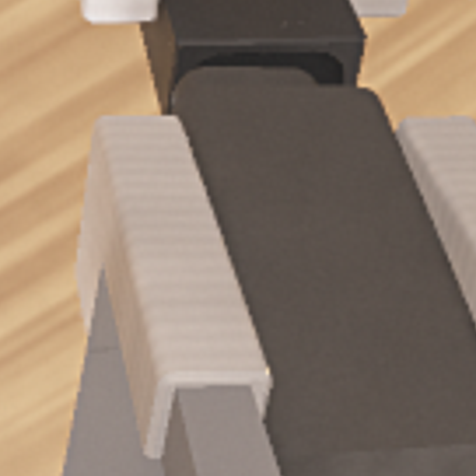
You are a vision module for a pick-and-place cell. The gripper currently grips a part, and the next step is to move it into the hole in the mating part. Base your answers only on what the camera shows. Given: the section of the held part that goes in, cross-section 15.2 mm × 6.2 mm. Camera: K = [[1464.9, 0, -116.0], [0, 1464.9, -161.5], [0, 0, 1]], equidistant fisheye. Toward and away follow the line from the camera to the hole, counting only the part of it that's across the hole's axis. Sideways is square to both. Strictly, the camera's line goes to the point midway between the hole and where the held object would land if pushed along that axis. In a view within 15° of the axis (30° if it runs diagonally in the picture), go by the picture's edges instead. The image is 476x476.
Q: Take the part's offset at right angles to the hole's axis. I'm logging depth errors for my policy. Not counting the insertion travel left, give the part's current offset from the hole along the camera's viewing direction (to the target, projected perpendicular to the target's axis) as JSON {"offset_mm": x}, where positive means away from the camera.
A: {"offset_mm": -1.0}
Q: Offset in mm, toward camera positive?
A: 1.0 mm
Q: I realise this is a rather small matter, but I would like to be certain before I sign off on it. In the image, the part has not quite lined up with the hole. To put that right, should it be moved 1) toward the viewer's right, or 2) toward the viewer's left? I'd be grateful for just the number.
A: 1
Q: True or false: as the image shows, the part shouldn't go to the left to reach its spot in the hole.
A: True
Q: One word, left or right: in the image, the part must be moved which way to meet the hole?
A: right
